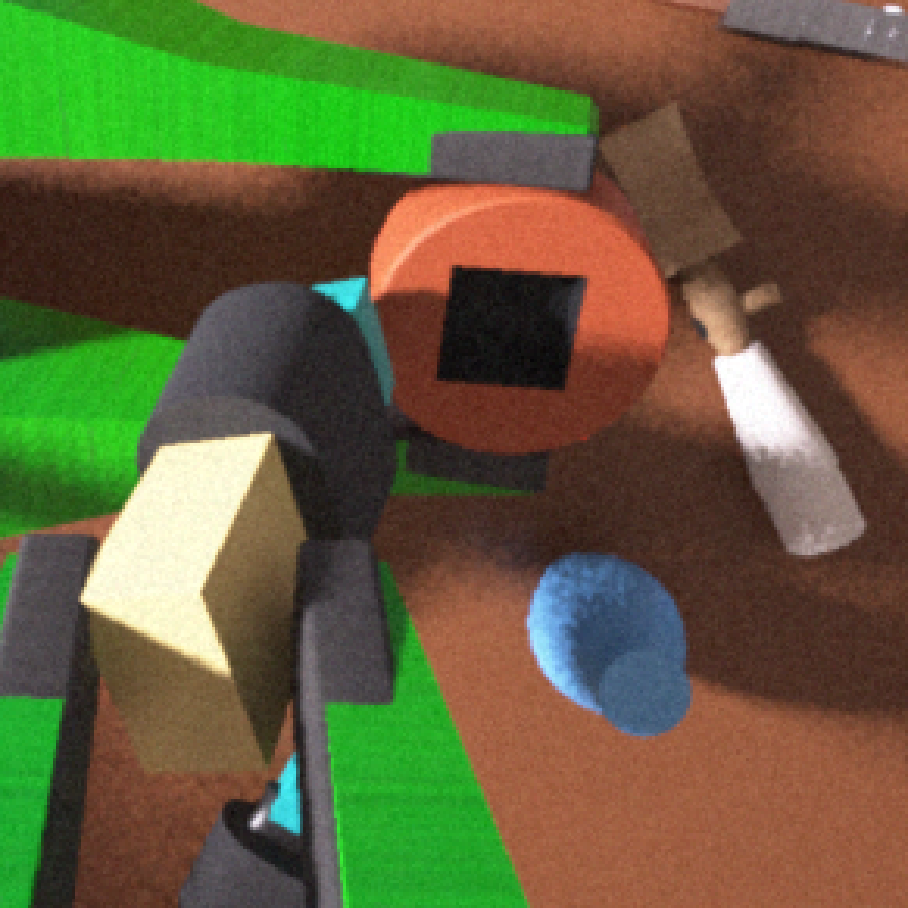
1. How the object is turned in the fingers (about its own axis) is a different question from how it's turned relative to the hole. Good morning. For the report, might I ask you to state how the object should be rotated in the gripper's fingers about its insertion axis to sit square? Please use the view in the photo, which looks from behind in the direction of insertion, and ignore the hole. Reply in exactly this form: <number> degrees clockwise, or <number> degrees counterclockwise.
20 degrees clockwise
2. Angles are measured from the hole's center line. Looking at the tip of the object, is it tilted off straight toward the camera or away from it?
Away
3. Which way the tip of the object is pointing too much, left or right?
It points too much to the right.
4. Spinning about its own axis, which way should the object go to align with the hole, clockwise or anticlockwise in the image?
It should go clockwise.
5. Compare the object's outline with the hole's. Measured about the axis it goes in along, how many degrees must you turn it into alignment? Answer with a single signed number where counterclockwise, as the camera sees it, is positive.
-20 degrees
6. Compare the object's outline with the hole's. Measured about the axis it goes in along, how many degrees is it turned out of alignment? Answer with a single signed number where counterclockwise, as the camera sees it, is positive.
+20 degrees
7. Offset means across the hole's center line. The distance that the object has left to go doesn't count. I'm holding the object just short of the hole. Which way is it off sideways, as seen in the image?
Left.
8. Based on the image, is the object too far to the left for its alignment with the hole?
Yes
